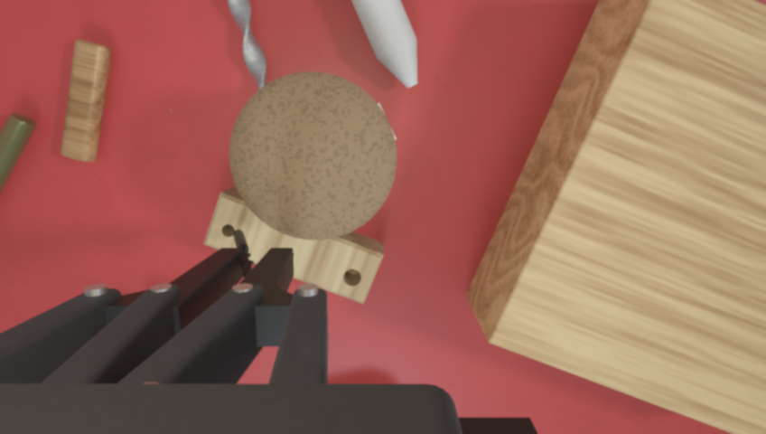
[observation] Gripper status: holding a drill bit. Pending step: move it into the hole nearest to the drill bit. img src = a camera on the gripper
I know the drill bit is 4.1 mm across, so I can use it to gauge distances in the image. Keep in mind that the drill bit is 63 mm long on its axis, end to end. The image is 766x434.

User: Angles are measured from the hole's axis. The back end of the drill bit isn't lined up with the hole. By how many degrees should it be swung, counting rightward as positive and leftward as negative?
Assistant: -20.0°
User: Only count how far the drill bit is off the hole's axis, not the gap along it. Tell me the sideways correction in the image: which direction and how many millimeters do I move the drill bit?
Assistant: Left, 5.6 mm
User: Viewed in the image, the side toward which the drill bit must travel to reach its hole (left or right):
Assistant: Left
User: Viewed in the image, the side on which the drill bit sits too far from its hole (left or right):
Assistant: Right
